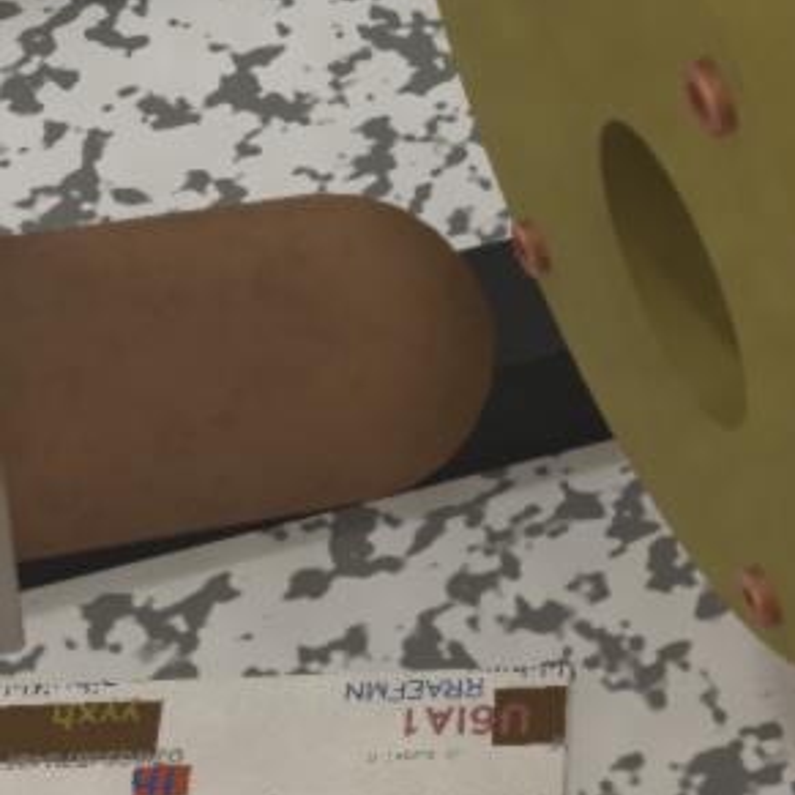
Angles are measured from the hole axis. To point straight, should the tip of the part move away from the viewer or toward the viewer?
toward
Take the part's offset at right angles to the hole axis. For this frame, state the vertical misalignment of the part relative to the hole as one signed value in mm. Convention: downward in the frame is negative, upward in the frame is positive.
+2 mm
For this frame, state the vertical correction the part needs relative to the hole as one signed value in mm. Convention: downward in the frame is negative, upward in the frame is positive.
-2 mm
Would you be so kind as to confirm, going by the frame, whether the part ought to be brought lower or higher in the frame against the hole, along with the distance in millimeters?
Lower, 2 mm
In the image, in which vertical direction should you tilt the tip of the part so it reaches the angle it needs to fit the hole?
Up
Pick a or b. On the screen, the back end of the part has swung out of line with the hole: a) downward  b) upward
b
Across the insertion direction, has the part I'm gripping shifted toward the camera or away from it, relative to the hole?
It has shifted away from the camera.
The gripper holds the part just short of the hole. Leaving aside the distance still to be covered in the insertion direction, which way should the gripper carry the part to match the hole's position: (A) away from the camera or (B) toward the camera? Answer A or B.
B
